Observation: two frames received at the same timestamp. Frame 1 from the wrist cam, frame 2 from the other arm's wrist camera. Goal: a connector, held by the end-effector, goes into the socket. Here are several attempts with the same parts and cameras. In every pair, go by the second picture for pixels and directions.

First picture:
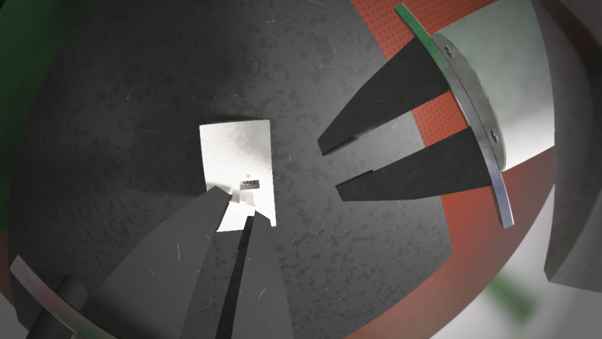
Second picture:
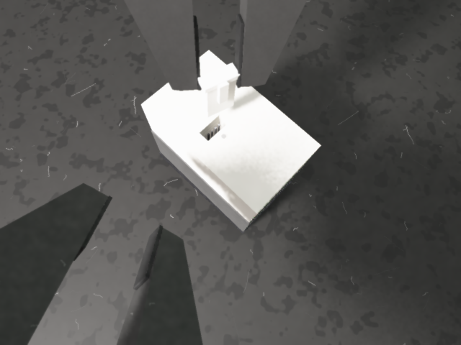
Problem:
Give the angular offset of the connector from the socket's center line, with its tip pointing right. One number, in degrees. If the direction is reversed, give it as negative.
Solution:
0
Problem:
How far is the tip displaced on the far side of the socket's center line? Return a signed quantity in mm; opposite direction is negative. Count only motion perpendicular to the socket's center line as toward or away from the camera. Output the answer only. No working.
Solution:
4

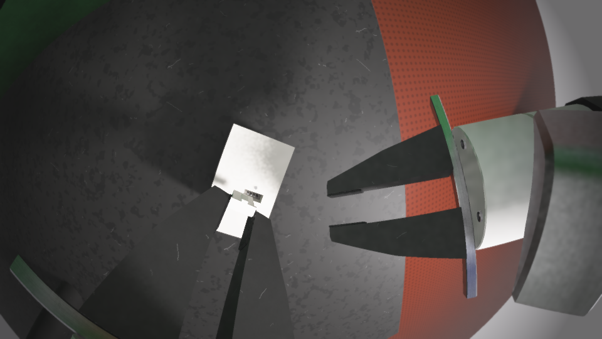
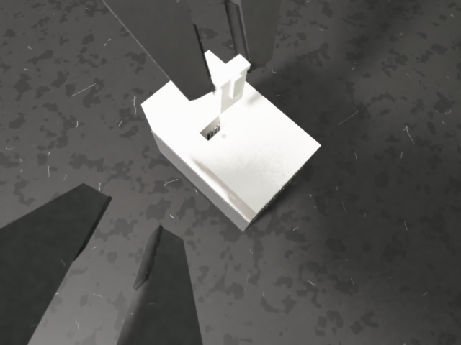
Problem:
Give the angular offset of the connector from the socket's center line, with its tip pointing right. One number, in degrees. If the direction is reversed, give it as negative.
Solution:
0
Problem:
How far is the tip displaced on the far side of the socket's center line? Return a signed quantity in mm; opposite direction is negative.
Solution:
5
